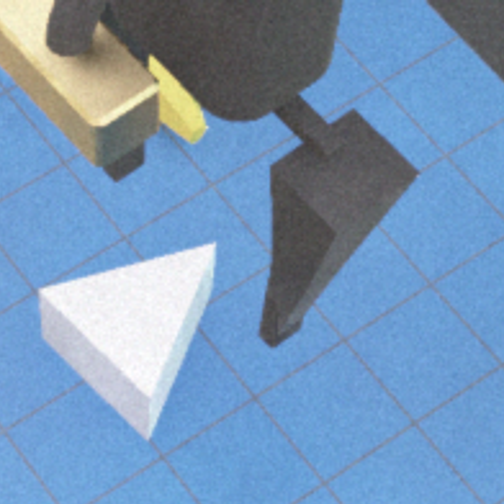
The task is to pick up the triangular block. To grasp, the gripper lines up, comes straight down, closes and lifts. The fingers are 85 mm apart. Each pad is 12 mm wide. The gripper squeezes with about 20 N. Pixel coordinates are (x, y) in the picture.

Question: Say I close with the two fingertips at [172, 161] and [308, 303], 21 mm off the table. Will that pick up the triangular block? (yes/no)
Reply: no
